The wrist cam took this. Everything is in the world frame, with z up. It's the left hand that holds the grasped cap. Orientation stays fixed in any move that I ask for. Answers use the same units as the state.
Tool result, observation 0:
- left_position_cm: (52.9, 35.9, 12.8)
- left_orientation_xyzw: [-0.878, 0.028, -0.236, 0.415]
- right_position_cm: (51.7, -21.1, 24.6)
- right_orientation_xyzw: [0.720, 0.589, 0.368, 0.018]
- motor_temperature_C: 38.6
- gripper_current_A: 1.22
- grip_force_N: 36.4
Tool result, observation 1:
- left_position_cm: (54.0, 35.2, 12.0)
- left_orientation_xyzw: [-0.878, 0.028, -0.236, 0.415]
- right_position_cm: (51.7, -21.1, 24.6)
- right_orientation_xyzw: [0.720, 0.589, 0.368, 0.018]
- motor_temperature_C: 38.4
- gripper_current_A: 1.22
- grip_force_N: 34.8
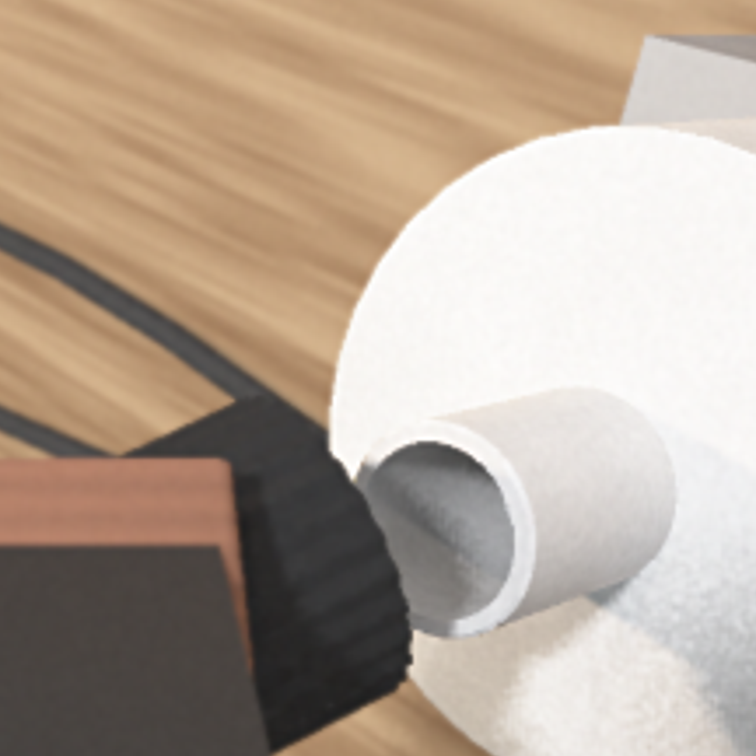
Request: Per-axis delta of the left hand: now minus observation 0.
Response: (1.1, -0.7, -0.8)

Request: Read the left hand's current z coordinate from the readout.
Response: 12.0

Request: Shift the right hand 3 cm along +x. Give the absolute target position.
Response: (54.7, -21.1, 24.6)
